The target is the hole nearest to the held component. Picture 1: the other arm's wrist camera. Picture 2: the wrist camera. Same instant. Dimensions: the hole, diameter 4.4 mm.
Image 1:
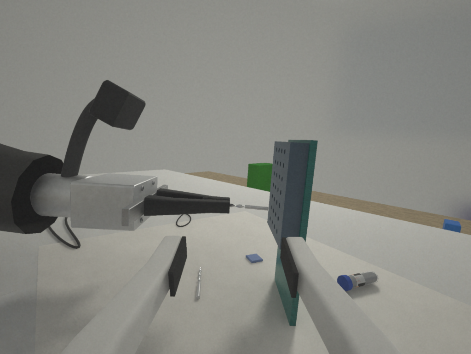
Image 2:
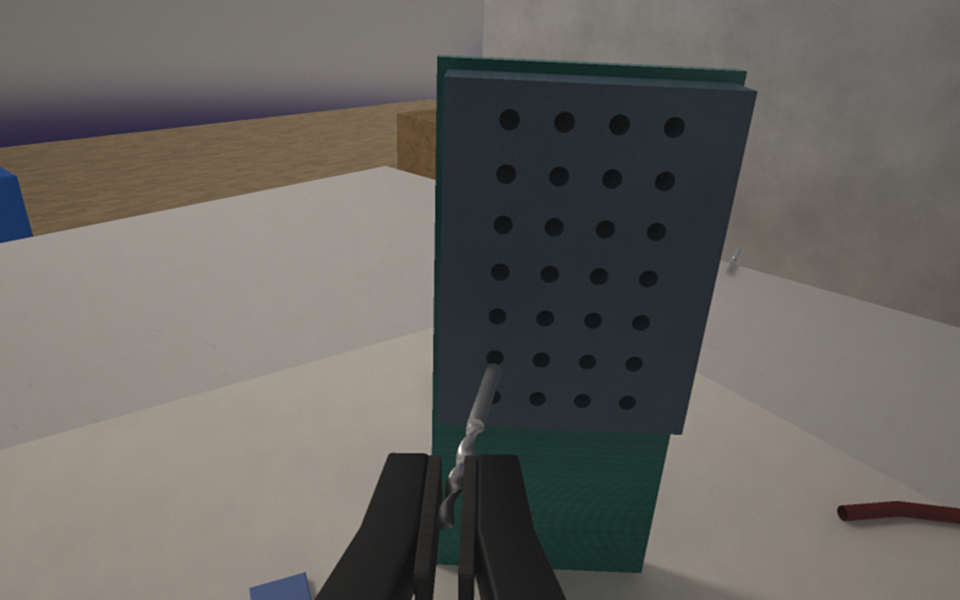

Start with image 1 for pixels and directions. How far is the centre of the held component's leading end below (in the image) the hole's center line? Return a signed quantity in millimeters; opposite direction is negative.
2
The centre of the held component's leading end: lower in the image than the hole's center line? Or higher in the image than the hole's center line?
Lower
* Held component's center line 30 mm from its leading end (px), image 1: [238, 206]
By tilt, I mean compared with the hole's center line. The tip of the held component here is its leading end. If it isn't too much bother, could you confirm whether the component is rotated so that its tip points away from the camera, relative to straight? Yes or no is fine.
No
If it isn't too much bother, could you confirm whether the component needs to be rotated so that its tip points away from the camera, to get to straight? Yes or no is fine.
Yes
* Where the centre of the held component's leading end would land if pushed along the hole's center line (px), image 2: [494, 363]
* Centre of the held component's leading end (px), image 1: [268, 208]
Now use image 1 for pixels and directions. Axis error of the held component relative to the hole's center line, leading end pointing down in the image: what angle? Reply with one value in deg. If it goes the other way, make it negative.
2
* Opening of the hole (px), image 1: [271, 207]
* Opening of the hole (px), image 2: [494, 358]
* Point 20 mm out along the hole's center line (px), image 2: [495, 404]
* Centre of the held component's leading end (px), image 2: [494, 369]
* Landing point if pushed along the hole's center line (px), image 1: [271, 208]
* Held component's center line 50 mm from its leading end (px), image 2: [445, 516]
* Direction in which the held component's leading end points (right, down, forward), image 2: [0.19, -0.43, 0.88]
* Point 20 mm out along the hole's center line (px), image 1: [251, 206]
